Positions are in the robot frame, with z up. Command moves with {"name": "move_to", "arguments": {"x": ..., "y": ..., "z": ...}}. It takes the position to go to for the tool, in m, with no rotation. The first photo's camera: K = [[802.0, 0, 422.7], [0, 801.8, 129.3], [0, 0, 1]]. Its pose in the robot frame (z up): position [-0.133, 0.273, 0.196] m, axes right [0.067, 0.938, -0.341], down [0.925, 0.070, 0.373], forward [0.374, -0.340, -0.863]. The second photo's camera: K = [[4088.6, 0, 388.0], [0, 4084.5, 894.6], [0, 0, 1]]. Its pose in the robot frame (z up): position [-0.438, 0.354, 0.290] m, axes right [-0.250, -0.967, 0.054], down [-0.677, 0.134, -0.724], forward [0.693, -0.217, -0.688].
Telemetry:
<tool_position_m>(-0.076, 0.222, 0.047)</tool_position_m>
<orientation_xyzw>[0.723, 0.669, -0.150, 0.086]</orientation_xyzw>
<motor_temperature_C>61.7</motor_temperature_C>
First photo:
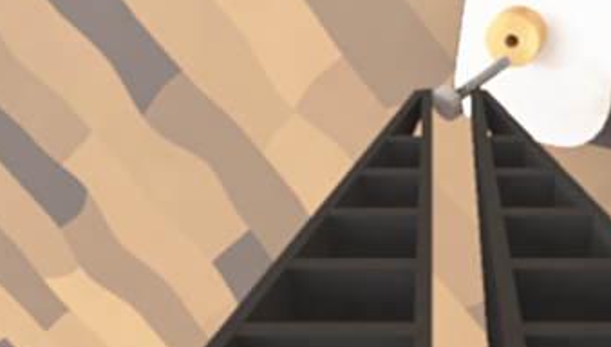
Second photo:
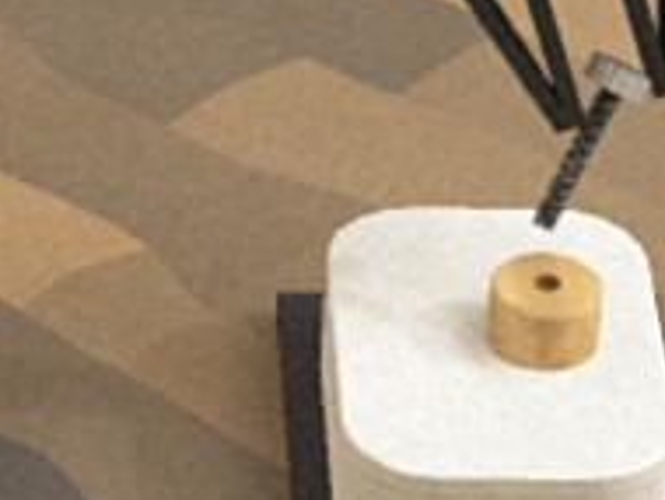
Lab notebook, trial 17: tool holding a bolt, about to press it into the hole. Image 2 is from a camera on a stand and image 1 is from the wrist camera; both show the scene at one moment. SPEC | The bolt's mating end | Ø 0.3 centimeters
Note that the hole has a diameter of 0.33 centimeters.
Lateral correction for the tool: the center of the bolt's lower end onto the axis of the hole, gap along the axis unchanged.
{"name": "move_to", "arguments": {"x": -0.079, "y": 0.222, "z": 0.047}}
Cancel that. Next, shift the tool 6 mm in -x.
{"name": "move_to", "arguments": {"x": -0.082, "y": 0.222, "z": 0.047}}
